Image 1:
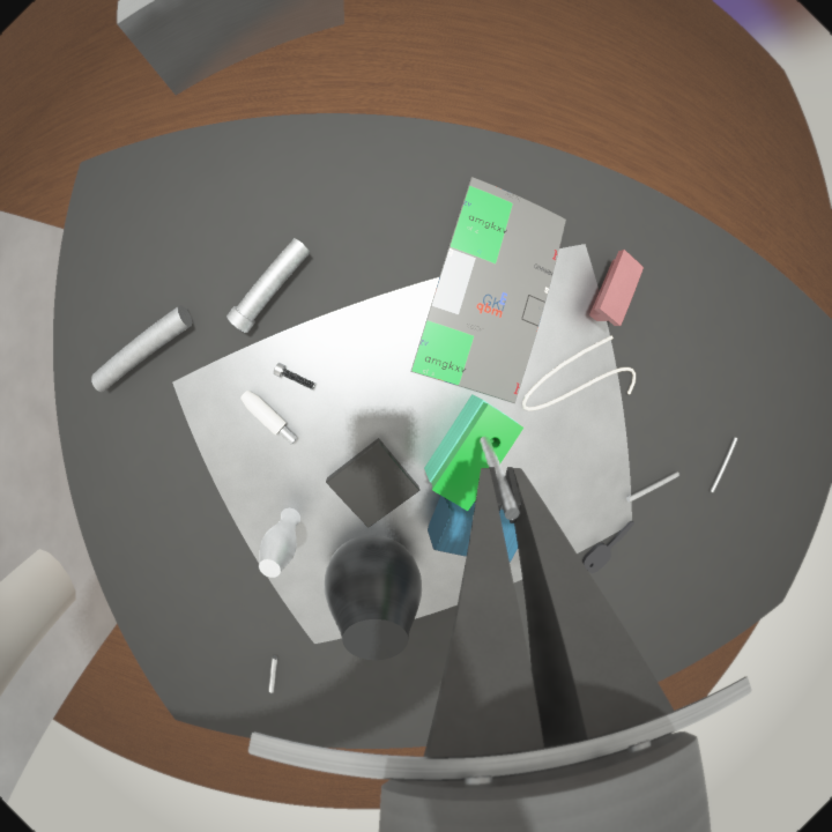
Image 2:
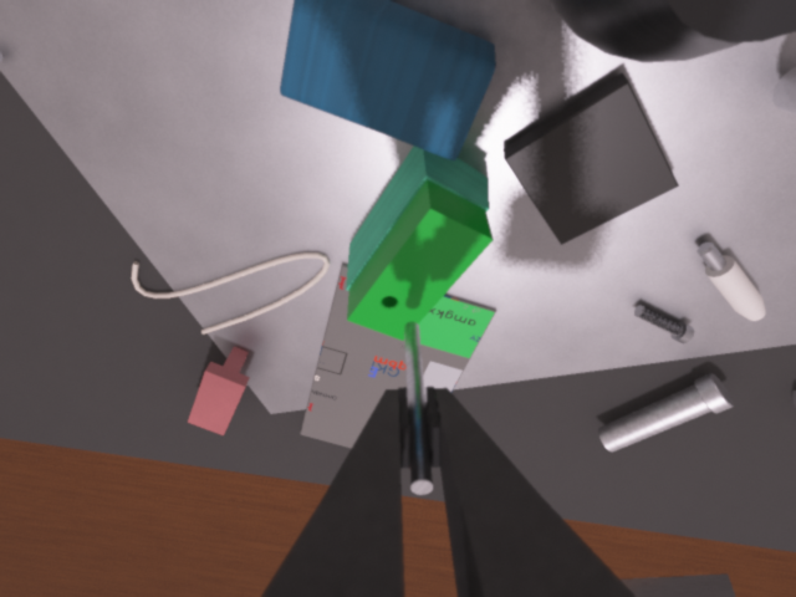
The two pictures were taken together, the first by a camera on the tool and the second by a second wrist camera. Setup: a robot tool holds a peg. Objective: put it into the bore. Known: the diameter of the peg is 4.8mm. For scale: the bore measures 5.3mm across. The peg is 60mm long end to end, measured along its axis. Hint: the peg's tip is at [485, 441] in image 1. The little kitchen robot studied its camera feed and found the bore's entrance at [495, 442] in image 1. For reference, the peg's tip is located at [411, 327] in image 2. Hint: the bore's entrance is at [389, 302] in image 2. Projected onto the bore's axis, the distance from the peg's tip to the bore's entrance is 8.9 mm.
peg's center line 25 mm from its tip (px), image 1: [494, 465]
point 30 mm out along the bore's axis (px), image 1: [509, 456]
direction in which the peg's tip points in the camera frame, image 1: [0.03, -0.33, 0.94]
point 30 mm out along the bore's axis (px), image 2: [390, 377]
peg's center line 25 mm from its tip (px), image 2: [415, 380]
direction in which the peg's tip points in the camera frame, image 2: [-0.03, -0.53, 0.85]
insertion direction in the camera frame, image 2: [-0.03, -0.71, 0.71]
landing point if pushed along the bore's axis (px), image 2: [410, 307]
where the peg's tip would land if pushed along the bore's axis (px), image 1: [482, 437]

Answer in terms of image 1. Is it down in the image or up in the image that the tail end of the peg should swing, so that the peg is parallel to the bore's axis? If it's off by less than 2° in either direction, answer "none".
up

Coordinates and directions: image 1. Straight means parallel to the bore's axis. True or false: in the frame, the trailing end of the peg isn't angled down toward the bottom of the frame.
False

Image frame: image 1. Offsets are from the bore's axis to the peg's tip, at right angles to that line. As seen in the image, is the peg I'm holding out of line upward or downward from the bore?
upward

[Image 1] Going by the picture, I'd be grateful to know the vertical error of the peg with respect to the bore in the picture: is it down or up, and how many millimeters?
Up, 2.6 mm
